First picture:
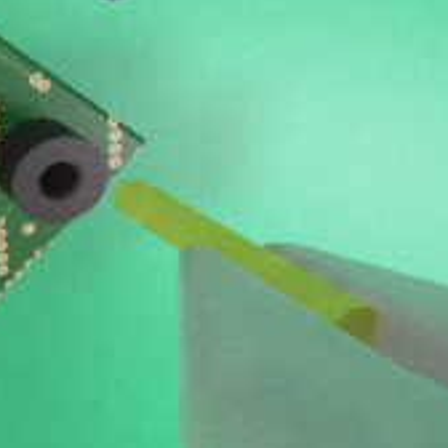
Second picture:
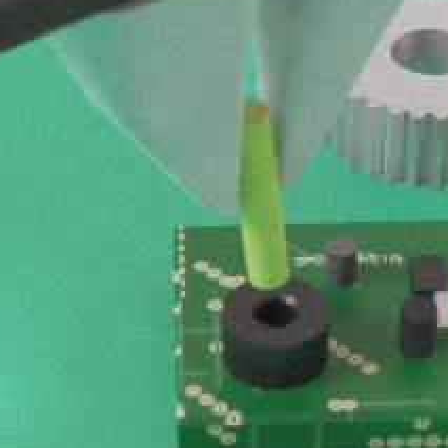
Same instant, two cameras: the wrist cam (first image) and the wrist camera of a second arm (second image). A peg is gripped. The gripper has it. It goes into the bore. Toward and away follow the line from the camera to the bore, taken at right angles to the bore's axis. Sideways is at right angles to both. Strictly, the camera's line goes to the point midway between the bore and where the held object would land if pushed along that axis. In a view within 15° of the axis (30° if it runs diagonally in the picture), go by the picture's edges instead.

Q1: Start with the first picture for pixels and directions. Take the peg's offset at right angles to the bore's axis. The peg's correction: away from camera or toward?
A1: Toward the camera.
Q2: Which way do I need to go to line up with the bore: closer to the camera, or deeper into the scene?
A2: Closer to the camera.
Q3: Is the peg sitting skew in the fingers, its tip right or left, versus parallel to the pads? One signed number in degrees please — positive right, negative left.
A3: -8
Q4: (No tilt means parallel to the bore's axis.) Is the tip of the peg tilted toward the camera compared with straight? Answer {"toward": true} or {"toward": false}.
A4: {"toward": true}
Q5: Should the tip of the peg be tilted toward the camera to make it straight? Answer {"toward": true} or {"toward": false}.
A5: {"toward": false}
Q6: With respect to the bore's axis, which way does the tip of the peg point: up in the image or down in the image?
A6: down
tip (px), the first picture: [129, 195]
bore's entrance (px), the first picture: [60, 181]
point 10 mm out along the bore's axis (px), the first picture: [99, 214]
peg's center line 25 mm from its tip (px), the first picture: [325, 313]
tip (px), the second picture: [269, 274]
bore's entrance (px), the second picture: [275, 310]
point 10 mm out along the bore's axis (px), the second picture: [276, 253]
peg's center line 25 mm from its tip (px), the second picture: [249, 128]
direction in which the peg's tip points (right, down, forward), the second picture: [0.11, 0.71, 0.70]
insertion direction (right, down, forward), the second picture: [0.01, 0.77, 0.63]
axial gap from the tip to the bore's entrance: 10 mm
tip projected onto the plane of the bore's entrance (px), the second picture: [268, 332]
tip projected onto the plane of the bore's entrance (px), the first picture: [86, 163]
